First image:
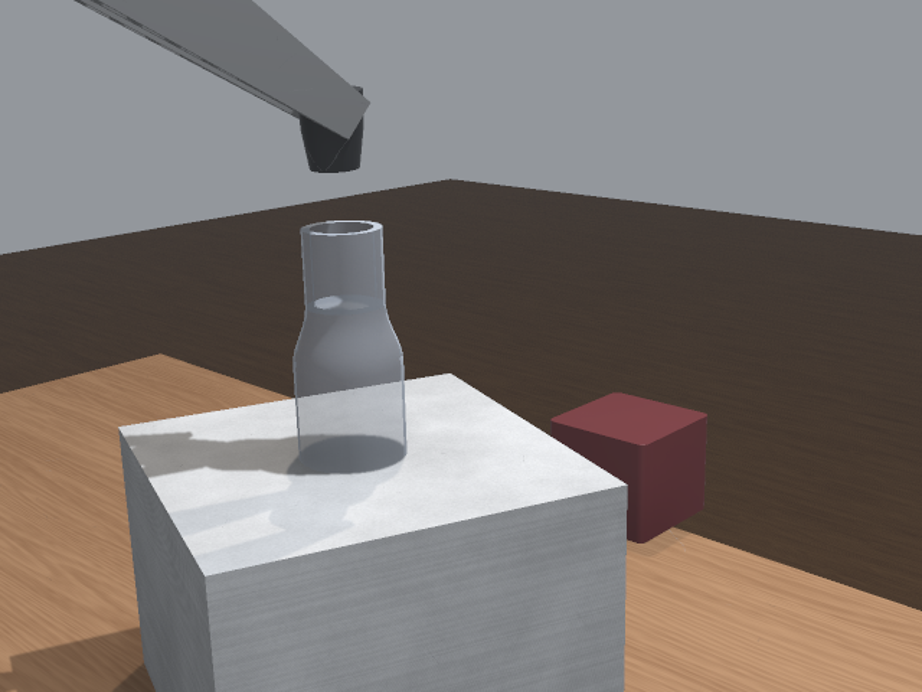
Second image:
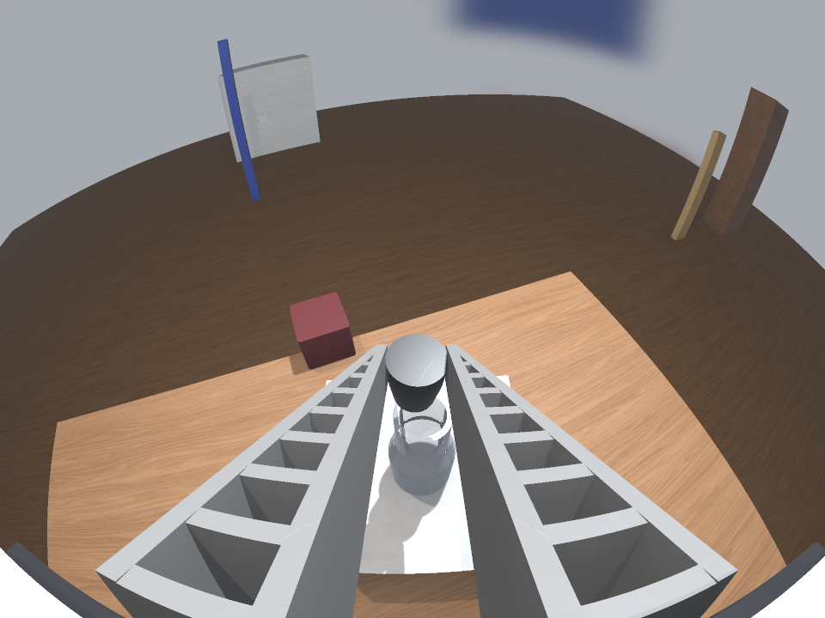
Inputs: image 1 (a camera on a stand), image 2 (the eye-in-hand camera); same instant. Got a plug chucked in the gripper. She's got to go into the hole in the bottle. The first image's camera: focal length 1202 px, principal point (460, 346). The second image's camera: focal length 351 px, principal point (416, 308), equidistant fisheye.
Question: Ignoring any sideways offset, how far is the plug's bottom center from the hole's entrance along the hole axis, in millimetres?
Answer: 20 mm
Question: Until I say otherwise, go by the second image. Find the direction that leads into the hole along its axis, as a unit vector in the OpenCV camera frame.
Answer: [0.00, 0.69, 0.73]
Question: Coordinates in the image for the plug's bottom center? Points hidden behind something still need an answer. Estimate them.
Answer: (414, 393)
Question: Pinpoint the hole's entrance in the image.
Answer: (423, 414)
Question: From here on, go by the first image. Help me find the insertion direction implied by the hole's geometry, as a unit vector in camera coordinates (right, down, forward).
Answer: [0.02, 0.96, 0.28]
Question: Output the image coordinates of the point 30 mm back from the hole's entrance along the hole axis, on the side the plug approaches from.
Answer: (336, 138)
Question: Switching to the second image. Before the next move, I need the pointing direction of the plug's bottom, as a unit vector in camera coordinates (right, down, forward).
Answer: [-0.05, 0.67, 0.74]
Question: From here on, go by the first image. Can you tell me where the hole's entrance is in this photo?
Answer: (341, 227)
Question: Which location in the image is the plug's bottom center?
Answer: (334, 168)
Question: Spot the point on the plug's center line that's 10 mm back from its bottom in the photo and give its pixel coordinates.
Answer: (332, 138)
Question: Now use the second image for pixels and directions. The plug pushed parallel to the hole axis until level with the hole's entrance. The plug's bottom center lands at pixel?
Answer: (414, 414)
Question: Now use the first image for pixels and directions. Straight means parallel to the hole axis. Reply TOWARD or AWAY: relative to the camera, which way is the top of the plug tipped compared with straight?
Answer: TOWARD
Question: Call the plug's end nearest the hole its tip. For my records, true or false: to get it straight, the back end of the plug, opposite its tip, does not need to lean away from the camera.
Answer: False
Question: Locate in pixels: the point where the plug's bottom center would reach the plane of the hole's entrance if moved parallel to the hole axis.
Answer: (337, 225)
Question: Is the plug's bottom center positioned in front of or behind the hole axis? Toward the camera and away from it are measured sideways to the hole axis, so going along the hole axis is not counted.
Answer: behind
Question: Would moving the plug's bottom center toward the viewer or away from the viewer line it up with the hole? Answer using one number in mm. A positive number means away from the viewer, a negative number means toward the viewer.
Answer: -4
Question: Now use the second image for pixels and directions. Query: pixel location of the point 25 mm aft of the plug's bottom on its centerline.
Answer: (417, 360)
